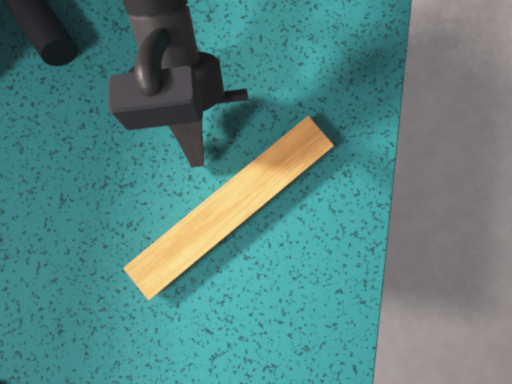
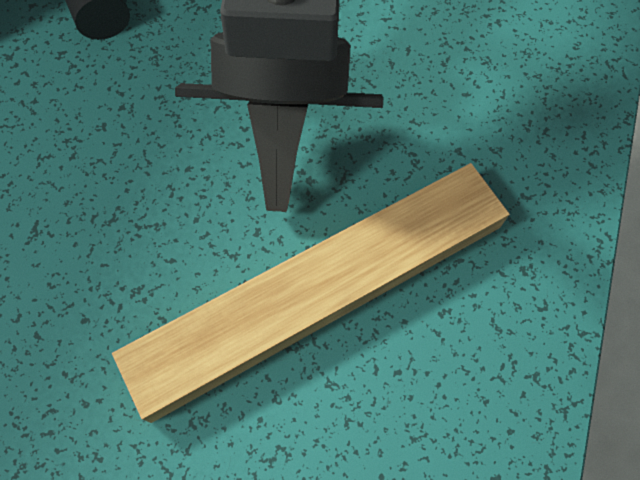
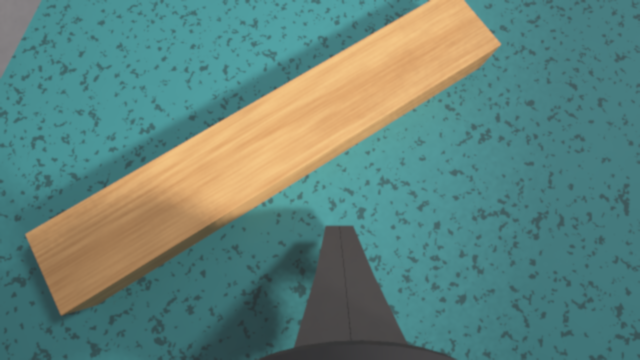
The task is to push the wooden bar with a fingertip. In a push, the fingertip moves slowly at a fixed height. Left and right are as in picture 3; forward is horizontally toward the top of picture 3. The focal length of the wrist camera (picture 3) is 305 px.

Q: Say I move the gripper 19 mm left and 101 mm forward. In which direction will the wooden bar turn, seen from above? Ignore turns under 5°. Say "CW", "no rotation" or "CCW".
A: CCW
